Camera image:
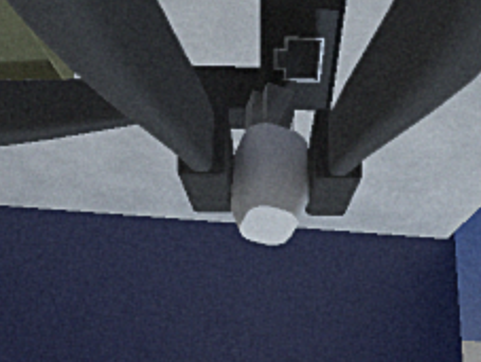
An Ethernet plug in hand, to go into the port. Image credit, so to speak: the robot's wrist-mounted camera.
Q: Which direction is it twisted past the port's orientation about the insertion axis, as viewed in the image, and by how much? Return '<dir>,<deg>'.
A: clockwise,20
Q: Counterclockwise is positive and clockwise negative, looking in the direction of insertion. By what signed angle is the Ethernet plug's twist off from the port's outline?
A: -20°
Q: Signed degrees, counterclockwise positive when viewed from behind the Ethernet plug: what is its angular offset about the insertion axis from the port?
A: -20
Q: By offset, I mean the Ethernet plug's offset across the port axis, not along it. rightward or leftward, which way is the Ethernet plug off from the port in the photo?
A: leftward
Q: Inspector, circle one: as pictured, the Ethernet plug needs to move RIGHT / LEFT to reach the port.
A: Right
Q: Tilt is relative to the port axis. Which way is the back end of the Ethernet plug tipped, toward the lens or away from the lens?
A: Toward the lens
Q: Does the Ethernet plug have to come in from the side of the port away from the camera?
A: Yes
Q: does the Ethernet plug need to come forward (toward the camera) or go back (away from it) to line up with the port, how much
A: forward, 12 mm
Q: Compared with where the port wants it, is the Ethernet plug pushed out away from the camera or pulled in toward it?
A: Pushed out
